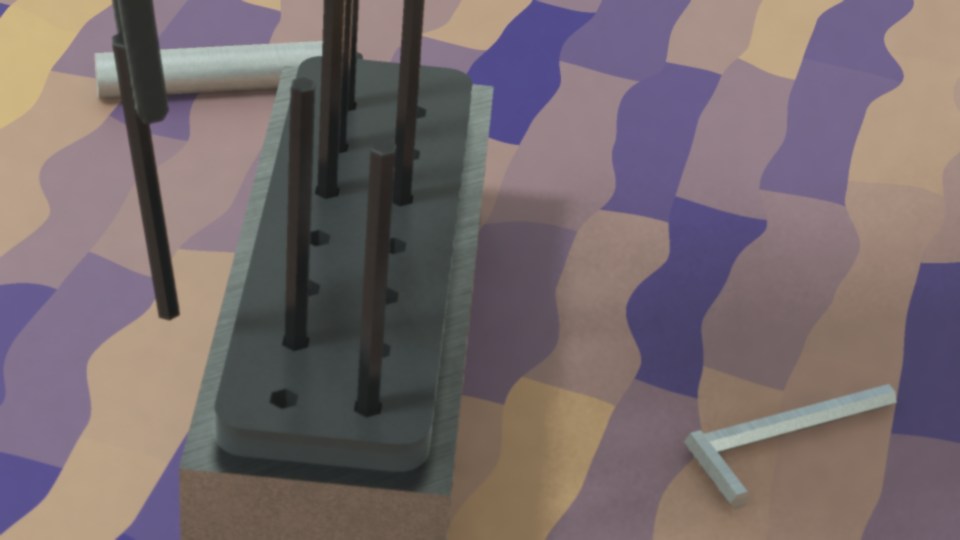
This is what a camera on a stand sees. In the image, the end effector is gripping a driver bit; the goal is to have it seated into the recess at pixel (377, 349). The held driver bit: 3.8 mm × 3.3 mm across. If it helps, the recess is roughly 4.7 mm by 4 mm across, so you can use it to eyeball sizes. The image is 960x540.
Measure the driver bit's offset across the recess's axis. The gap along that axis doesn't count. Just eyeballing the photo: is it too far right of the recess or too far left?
It's too far left.

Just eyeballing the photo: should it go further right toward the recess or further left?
It should go further right.

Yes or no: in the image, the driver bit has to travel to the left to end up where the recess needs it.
No

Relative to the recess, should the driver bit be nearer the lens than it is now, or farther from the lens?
Nearer

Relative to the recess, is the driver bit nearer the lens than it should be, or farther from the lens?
Farther

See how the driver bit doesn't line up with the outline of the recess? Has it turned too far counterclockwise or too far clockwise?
counterclockwise

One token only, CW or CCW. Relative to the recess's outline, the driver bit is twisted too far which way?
CCW

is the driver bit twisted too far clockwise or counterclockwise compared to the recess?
counterclockwise

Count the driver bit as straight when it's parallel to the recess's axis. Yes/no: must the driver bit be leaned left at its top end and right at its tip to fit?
no

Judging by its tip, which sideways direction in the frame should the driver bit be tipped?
Left

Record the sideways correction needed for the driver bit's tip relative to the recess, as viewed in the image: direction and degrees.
Left, 6°

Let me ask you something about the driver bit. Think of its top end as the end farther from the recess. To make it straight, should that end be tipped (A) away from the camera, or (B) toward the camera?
A

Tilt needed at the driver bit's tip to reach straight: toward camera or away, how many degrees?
Toward, 4°

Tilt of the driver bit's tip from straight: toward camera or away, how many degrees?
Away, 4°
